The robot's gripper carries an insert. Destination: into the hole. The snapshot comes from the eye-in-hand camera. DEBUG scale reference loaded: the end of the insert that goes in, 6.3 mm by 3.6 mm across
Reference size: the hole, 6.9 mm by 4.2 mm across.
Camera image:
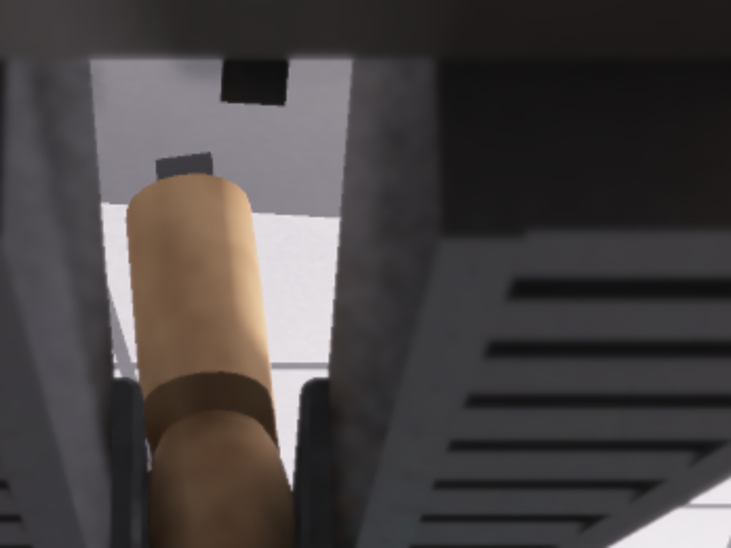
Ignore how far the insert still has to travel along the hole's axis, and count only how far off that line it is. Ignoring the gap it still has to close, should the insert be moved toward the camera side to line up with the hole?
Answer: Yes
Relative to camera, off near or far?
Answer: Far
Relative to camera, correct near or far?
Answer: Near
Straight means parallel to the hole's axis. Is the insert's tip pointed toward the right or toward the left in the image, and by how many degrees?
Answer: Toward the left, 8°
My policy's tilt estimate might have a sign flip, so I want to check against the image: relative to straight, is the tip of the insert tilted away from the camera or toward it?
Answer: The tip is tilted away from the camera.
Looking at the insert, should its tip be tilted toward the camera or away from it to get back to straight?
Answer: toward
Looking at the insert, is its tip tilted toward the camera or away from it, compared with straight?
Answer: away
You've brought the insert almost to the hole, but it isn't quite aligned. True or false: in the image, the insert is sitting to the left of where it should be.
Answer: True
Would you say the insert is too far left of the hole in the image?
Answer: Yes
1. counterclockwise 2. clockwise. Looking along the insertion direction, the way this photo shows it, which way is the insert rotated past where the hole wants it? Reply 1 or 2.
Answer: 1
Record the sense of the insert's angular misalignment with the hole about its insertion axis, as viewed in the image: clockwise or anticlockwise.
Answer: anticlockwise
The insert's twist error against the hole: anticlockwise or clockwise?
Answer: The twist error is anticlockwise.
